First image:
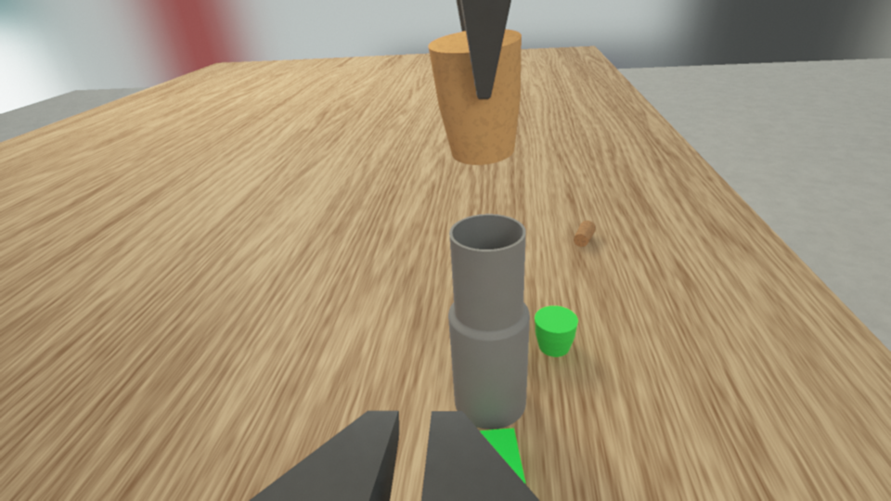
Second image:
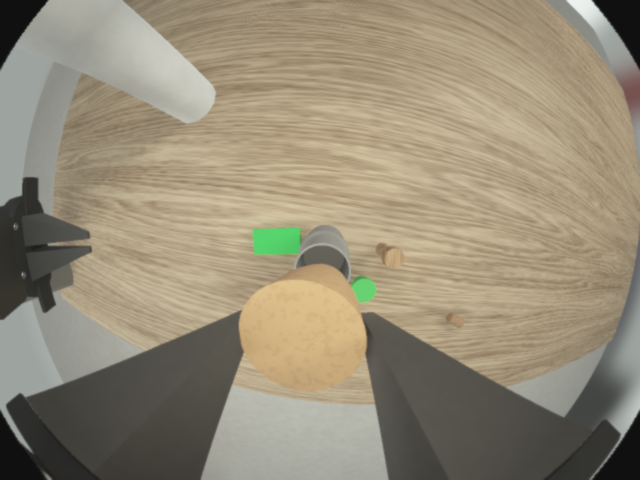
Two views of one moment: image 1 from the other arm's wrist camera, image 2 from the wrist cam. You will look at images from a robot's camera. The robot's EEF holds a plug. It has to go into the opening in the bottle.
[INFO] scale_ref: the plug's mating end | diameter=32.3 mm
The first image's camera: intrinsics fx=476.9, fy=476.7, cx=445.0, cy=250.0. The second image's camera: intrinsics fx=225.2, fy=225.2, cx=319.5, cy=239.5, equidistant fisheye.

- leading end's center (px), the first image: (483, 150)
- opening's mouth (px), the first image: (487, 231)
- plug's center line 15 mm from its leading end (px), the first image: (480, 116)
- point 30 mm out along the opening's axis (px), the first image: (486, 170)
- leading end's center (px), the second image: (319, 292)
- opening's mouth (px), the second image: (322, 271)
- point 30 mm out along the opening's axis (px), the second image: (320, 288)
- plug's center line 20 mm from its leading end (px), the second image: (312, 309)
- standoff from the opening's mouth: 38.7 mm
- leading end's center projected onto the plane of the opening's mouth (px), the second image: (322, 269)
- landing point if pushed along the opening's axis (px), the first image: (484, 231)

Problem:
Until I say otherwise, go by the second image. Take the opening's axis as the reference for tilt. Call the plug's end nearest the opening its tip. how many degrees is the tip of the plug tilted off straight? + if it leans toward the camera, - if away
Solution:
-3.0°

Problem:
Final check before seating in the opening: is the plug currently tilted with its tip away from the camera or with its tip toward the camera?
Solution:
It is tilted with its tip 3.0° away from the camera.

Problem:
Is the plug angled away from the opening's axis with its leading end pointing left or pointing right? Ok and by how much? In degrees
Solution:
4.8° right

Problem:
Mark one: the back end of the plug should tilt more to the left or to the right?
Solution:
right

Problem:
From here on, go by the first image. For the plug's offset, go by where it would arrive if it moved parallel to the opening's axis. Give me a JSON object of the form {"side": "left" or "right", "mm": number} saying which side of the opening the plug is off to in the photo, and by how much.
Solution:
{"side": "left", "mm": 1.3}

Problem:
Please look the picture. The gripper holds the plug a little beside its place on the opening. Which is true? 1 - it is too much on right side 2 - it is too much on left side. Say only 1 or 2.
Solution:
2
